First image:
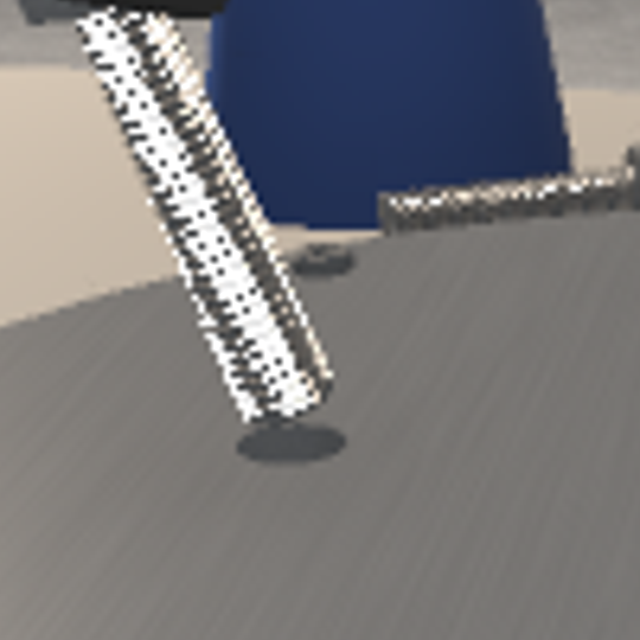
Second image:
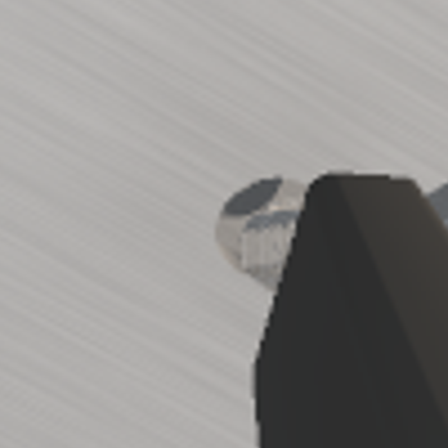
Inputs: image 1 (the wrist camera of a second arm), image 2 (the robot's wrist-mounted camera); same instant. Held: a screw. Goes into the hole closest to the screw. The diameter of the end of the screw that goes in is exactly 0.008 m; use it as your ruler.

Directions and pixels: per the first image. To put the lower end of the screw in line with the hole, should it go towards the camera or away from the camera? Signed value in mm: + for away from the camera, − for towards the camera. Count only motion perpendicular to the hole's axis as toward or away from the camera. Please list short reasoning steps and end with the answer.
The first image: tip at (290, 402), hole at (291, 443)
The second image: tip at (286, 246), hole at (271, 229)
Let g be the gap along the axis, d the offset away from the first image's camera, and s the offset to the right in the first image
s ≈ 0.1 mm
In the first image it looks 3.4 mm out along the axis: 0.94 g + 0.35 d = 3.4
In the second image it looks 0.2 mm across the axis (right is positive): 0.64 d - 0.77 s = 0.2
Solving: g = 3.5 mm, d = 0.4 mm
Answer: -0.4
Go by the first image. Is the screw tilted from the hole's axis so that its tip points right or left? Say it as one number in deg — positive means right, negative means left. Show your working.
Tip at (290, 402)
30 mm back along its center line: (150, 81)
If it were straight, that would be at (267, 49)
The difference has a component of 118.2 px left
At about 12.31 px/mm, that's 118.2 / 12.31 = 9.6 mm
Its rear end leans asin(9.6 / 30) = 19° that way, so its tip points right
Answer: +19
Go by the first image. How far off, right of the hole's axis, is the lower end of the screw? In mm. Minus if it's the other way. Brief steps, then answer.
Tip at (290, 402), hole at (291, 443)
Gap along the axis ≈ 3.4 mm
Pushed straight in, it lands at (292, 441)
Its miss has a component of 1.3 px right
Scale that way ≈ 12.03 px/mm
Offset = 1.3 / 12.03 = 0.1 mm
Answer: +0.1
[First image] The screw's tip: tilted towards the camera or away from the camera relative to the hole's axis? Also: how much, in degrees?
4° away
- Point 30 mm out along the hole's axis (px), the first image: (268, 91)
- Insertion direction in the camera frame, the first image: [0.07, 0.99, 0.14]
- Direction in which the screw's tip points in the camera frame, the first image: [0.38, 0.91, 0.18]
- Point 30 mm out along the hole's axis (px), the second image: (384, 400)
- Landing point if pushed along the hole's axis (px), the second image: (276, 231)
